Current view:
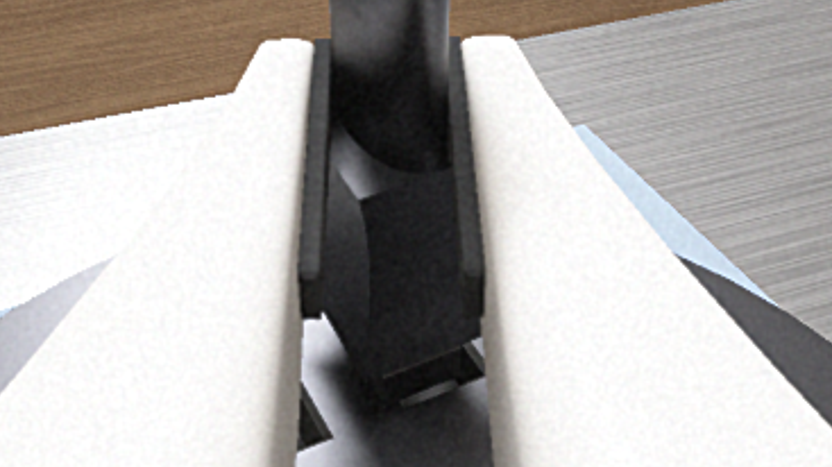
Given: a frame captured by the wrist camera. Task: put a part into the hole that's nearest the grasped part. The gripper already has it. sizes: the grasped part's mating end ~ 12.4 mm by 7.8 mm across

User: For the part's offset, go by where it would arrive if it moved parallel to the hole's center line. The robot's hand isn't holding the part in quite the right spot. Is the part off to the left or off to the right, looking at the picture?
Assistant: It's off to the left.
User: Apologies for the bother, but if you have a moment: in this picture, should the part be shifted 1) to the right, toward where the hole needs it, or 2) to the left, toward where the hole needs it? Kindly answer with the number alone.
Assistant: 1
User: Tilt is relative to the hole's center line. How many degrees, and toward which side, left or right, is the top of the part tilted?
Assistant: 2 degrees, left
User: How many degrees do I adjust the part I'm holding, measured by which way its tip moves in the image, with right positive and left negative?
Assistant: -2°
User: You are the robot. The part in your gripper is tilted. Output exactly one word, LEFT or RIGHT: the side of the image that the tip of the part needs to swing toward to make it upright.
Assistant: LEFT
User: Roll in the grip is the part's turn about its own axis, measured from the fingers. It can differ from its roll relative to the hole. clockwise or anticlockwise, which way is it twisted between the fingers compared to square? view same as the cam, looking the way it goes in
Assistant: anticlockwise
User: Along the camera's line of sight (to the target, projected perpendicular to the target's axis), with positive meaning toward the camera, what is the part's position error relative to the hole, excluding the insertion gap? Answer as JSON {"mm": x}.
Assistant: {"mm": 2}
